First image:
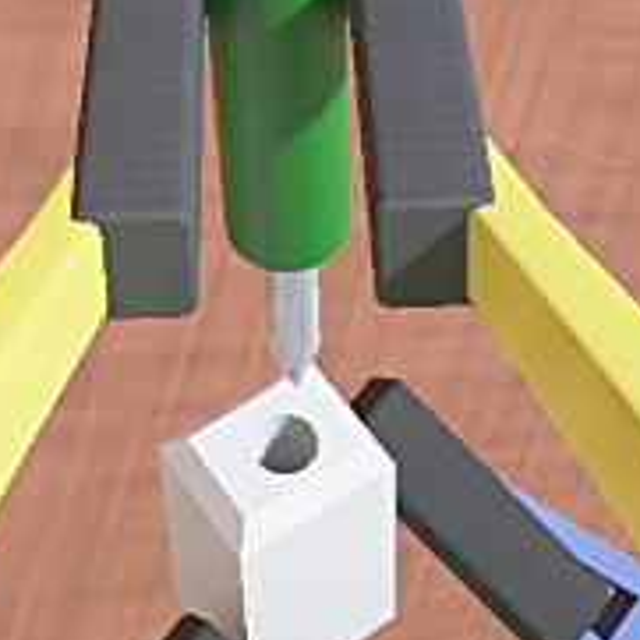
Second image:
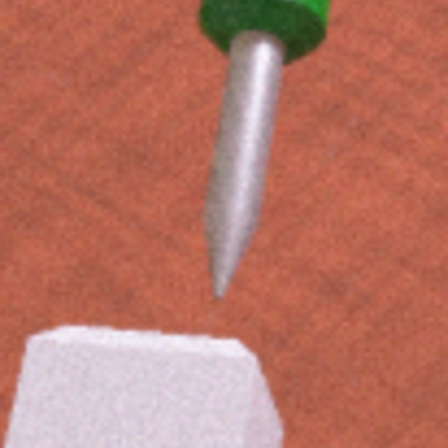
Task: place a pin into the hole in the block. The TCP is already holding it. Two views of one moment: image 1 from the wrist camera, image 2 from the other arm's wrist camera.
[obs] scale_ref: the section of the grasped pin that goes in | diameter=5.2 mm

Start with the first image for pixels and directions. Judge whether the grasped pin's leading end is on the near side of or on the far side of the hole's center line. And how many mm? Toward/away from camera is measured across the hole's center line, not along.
Far side, 2.9 mm
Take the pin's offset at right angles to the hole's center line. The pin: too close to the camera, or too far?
Too far
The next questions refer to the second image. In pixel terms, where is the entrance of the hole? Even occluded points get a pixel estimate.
[171, 356]
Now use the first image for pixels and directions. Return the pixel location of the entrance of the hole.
[285, 444]
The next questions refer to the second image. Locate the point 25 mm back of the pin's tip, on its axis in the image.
[256, 59]
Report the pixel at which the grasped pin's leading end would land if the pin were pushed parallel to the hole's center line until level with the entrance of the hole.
[206, 366]
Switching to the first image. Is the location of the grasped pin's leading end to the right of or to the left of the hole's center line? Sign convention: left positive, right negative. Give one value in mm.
-1.5
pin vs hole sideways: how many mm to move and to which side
1.5 mm, left
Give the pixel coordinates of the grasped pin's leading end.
[296, 384]
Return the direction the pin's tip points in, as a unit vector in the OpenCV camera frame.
[0.05, 0.74, 0.67]
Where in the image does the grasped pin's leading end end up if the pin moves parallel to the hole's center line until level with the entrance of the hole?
[298, 419]
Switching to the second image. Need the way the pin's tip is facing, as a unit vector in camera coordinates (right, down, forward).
[-0.19, 0.89, -0.42]
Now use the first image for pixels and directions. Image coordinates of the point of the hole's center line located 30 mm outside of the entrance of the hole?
[275, 273]
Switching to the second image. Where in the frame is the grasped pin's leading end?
[217, 298]
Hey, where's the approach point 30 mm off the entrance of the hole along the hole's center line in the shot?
[224, 64]
